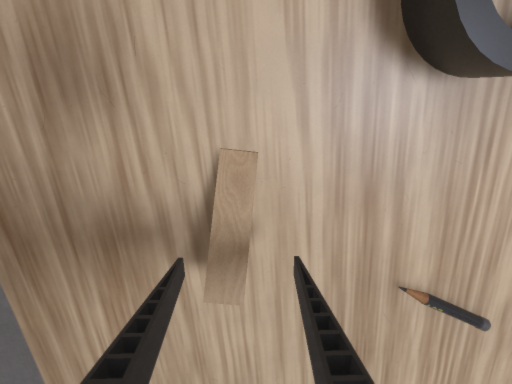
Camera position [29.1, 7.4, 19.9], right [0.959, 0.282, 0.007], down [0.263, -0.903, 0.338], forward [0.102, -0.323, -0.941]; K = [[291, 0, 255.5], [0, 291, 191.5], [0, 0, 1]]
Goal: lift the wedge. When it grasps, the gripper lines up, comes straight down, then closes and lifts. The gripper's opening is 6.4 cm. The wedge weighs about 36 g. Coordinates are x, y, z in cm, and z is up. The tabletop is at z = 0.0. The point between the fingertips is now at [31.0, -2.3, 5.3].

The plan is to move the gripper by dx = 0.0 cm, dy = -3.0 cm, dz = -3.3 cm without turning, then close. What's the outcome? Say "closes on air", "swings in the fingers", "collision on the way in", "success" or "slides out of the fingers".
success

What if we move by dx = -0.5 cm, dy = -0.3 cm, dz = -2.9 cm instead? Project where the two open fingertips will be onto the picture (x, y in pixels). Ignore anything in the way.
[186, 244] and [280, 243]

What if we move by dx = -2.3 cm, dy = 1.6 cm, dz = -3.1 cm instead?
[165, 210] and [263, 209]

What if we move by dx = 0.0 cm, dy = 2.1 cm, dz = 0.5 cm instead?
[189, 240] and [307, 238]

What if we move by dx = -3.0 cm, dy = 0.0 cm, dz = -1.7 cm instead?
[143, 239] and [244, 238]

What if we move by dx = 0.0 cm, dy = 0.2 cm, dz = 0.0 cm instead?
[184, 264] and [294, 262]

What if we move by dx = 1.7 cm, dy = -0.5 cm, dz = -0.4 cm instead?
[211, 276] and [316, 275]

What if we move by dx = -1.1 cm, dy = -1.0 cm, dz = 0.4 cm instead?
[159, 280] and [270, 278]
